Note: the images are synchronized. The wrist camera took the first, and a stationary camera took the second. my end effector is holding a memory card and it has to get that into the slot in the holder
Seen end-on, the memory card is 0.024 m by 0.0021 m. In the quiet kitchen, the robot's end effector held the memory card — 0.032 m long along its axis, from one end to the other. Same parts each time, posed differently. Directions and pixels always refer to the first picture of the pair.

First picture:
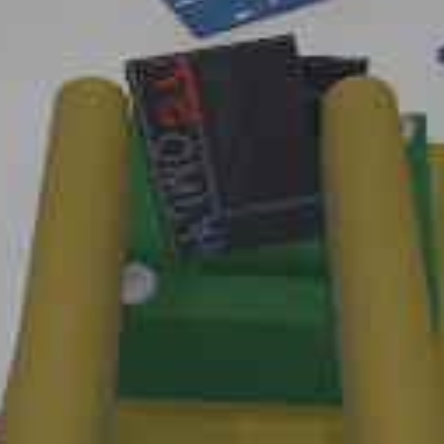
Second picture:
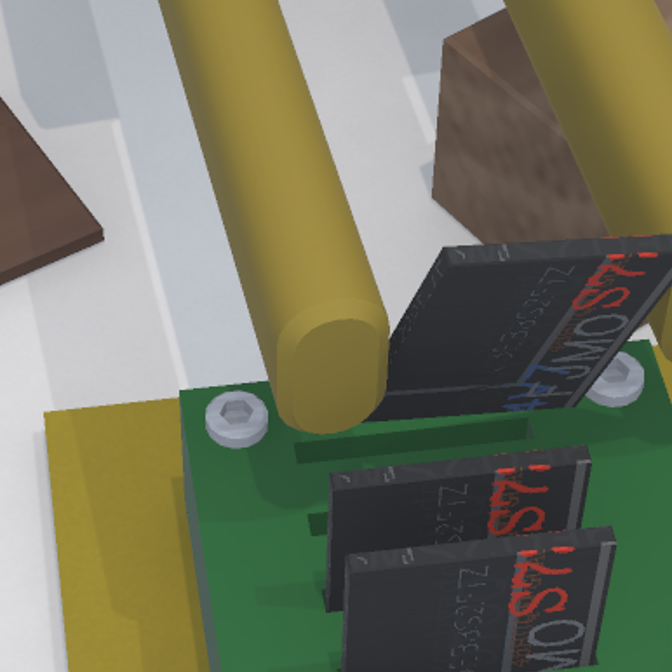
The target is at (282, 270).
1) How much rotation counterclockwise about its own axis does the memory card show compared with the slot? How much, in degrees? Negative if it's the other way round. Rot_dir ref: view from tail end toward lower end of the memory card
+4
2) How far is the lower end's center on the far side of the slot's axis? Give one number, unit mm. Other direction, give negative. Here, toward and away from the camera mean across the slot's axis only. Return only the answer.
+0.3
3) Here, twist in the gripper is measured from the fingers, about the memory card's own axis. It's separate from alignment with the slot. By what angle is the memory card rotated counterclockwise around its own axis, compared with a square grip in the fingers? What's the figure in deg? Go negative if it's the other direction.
-1
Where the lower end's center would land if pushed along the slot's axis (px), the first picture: (250, 268)
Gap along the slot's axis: 4.8 mm

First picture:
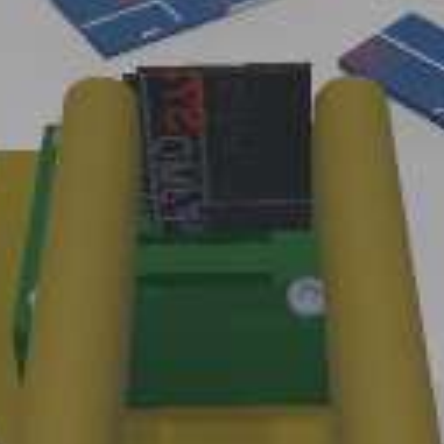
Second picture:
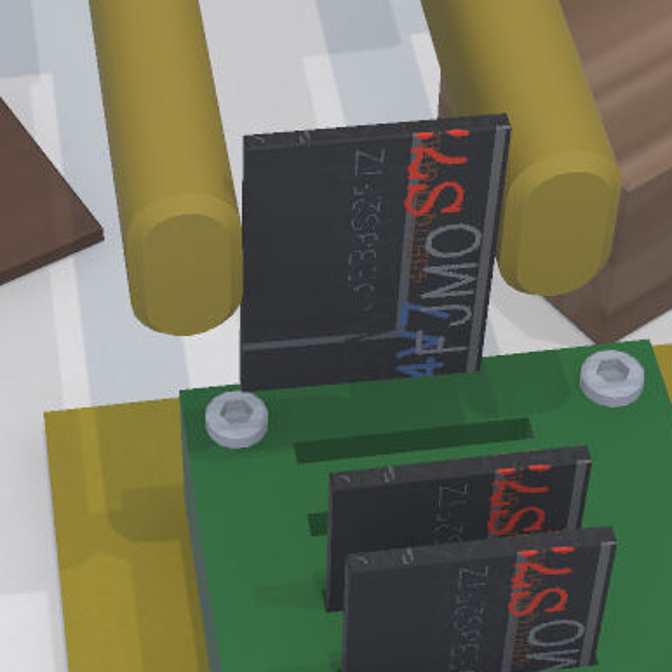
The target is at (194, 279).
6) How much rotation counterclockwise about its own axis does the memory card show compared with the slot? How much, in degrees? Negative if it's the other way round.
0
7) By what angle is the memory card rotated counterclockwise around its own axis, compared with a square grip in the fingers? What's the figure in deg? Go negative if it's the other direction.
0
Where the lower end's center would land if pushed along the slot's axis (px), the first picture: (232, 279)
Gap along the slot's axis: 11.3 mm
